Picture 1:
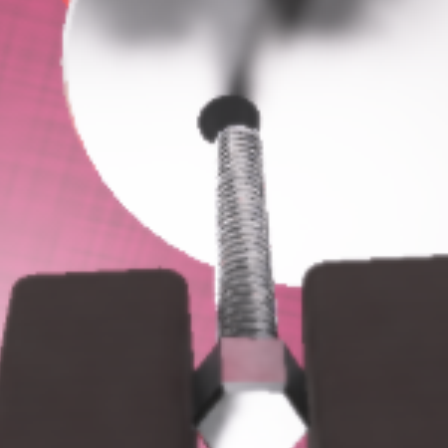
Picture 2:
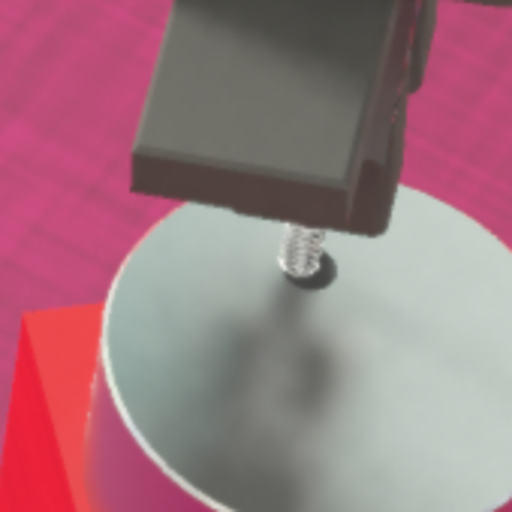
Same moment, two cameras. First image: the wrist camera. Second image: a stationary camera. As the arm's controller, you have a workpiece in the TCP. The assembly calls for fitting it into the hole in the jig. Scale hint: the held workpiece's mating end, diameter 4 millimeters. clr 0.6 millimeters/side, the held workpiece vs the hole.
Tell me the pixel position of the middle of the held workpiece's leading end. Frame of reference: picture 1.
[238, 145]
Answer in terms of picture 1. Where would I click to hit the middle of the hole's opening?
[229, 122]
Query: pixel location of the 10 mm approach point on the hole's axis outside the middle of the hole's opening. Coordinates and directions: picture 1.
[232, 198]
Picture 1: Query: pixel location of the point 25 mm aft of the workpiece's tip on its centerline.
[249, 383]
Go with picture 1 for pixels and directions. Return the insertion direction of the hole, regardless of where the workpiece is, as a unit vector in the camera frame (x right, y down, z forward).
[-0.03, -0.41, 0.91]
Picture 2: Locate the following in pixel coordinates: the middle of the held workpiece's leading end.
[299, 260]
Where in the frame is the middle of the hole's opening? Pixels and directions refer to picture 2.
[310, 268]
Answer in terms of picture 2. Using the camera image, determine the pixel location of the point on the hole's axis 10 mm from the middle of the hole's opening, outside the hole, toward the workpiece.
[323, 203]
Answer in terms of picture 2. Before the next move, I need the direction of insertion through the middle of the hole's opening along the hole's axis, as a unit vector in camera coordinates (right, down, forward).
[-0.03, 0.65, 0.76]
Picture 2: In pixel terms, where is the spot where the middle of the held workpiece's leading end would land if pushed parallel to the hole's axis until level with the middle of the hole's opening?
[297, 271]
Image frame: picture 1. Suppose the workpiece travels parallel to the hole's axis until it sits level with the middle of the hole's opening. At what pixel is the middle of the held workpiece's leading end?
[238, 133]
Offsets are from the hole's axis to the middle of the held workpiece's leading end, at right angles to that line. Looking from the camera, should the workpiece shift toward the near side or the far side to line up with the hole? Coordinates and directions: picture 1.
Near side
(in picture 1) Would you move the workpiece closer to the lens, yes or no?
Yes
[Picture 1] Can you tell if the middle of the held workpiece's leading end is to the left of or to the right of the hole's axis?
right
